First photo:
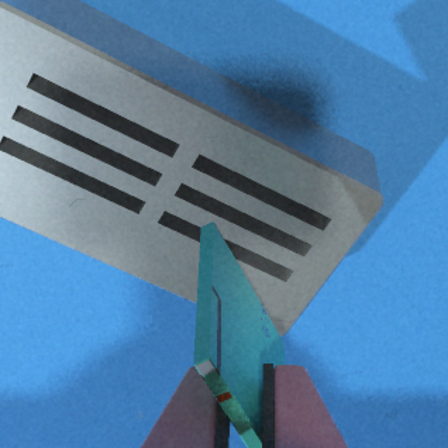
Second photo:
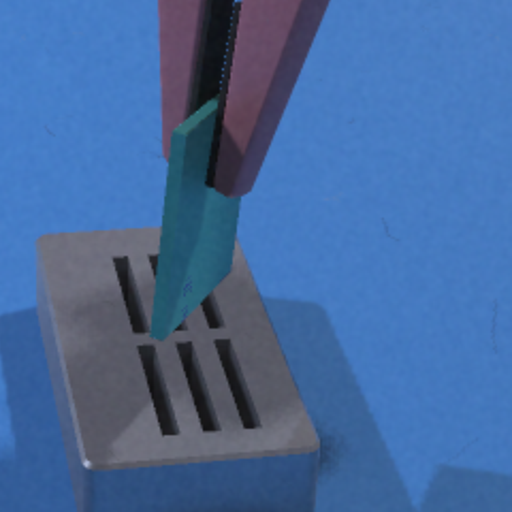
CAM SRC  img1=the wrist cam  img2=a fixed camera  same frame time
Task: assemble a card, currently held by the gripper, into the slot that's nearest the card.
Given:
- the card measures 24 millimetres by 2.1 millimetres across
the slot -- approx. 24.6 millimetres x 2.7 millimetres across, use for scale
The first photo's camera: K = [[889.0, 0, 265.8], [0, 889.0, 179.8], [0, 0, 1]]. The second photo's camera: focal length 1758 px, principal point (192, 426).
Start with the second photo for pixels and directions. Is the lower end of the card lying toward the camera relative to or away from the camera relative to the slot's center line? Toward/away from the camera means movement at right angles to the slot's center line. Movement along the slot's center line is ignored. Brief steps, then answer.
The second photo: leading end at (191, 304), slot at (197, 385)
The first photo: leading end at (243, 285), slot at (244, 220)
Let g be the gap along the axis, d the offset away from the second photo's camera, and s the offset to the right in the second photo
s ≈ -1.3 mm
In the second photo it looks 11.8 mm out along the axis: 0.83 g + 0.56 d = 11.8
In the first photo it looks 9.7 mm out along the axis: 0.55 g - 0.52 d - 0.65 s = 9.7
Solving: g = 15.0 mm, d = -1.2 mm
Final answer: toward
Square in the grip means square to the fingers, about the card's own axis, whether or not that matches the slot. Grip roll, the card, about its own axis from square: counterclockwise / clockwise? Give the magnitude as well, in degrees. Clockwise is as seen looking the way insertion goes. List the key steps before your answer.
Across its leading end, its midline runs from (185, 302) to (198, 306)
Square in the fingers, that would run from (187, 301) to (196, 307)
So it's rolled about 25° counterclockwise
Final answer: counterclockwise, 25 degrees
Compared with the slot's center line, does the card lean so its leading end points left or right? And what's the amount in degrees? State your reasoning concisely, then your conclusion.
Leading end at (191, 304)
30 mm back along its center line: (214, 115)
If it were straight, that would be at (197, 116)
The difference has a component of 17.5 px right
At about 7.31 px/mm, that's 17.5 / 7.31 = 2.4 mm
Its tail end leans asin(2.4 / 30) = 5° that way, so its leading end points left
Final answer: left, 5 degrees
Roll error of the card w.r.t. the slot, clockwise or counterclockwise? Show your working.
Across its leading end, its midline runs from (185, 302) to (198, 306)
Matched to the slot, that would run from (184, 304) to (198, 304)
So it's rolled about 35° clockwise
Final answer: clockwise
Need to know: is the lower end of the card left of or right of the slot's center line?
left
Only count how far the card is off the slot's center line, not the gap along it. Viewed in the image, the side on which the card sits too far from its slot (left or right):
Left
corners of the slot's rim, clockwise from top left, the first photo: (181, 182), (312, 245), (304, 257), (173, 195)
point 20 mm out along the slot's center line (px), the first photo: (241, 296)
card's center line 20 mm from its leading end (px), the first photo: (245, 369)
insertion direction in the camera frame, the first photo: [0.00, -0.51, 0.86]
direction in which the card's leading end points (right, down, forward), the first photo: [-0.04, -0.45, 0.89]
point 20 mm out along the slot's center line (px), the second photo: (201, 271)
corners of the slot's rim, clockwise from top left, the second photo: (175, 342), (192, 341), (221, 431), (203, 432)
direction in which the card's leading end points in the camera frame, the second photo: [-0.11, 0.82, 0.56]
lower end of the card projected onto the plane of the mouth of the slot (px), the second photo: (189, 389)
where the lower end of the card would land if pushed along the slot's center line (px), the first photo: (245, 229)
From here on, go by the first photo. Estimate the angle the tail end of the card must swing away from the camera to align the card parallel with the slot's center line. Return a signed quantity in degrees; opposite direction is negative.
+4
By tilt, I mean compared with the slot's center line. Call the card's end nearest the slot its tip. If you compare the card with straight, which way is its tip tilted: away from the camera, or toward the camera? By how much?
Away from the camera, 4 degrees
